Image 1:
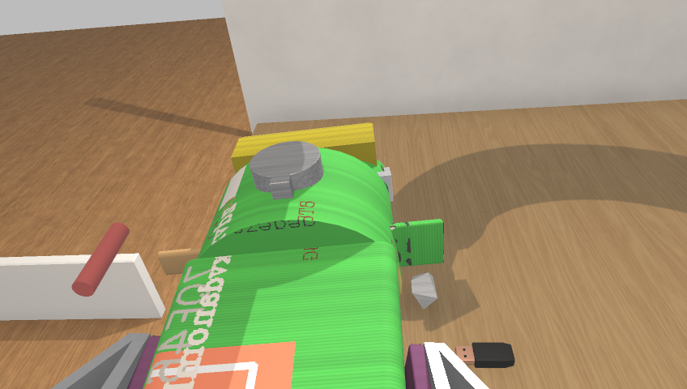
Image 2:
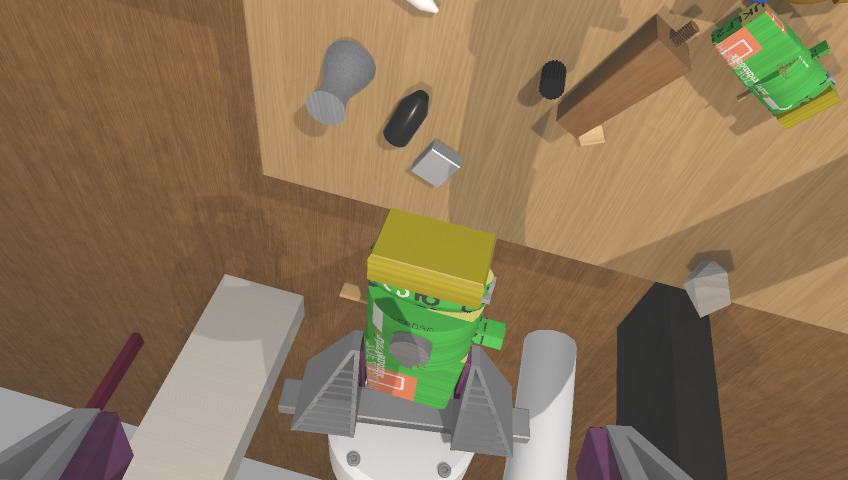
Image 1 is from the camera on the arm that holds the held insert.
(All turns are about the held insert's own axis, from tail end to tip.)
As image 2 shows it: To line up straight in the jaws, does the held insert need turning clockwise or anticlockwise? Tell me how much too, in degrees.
anticlockwise, 9.7°
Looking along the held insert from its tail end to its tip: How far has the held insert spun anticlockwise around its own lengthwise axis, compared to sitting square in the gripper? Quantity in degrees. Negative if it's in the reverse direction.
9.7
